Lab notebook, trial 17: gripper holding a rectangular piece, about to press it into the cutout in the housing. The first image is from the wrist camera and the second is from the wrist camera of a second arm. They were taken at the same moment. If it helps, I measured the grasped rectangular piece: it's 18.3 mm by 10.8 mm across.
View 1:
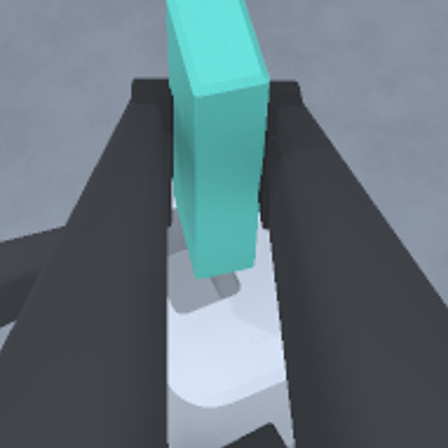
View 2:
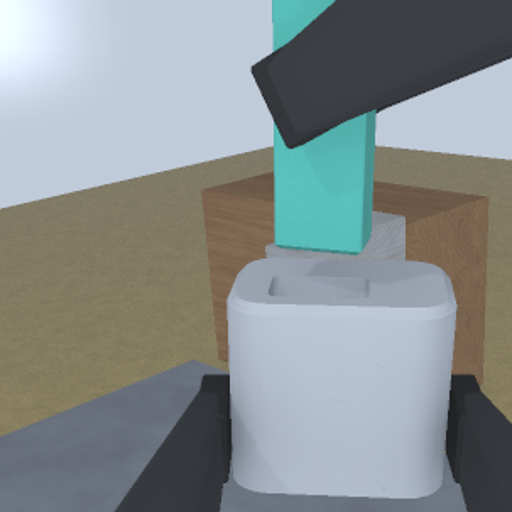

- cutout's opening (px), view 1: [187, 257]
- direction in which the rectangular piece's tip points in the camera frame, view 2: [0.00, 0.87, 0.49]
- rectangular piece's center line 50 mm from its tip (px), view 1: [216, 77]
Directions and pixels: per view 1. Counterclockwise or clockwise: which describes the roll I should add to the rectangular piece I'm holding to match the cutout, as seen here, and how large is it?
Counterclockwise, 11°.
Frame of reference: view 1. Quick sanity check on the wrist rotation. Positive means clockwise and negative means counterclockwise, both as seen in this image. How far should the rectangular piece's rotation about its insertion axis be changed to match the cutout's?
-11°
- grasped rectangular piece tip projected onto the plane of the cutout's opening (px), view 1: [211, 250]
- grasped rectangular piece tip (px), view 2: [323, 245]
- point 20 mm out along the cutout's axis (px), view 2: [320, 190]
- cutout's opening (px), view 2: [319, 286]
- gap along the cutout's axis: 7.6 mm
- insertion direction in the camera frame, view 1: [-0.04, 0.55, 0.83]
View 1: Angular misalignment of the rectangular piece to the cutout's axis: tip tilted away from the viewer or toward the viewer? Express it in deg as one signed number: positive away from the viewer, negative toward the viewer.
1
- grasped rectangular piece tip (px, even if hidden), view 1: [213, 231]
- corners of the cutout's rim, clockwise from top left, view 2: [273, 275], [369, 277], [369, 298], [266, 296]
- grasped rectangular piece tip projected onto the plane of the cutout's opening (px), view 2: [322, 279]
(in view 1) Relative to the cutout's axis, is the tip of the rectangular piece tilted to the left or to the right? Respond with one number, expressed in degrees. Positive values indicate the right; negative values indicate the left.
2
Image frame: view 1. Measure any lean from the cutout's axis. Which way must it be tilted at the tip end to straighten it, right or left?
left
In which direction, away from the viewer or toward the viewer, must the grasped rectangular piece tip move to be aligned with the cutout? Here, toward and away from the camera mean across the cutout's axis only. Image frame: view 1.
toward
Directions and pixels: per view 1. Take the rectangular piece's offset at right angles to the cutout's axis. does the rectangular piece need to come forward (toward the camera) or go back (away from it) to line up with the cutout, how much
forward, 1.8 mm
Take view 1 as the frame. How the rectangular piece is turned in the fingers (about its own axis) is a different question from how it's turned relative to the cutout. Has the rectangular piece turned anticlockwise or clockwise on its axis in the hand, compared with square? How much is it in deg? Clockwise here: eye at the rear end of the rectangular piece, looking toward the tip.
anticlockwise, 13 degrees
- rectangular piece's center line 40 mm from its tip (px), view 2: [326, 40]
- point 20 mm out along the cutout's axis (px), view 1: [191, 204]
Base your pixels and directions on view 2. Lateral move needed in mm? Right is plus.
-0.7 mm
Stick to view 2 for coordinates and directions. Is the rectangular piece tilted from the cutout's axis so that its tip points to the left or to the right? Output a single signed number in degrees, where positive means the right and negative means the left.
0
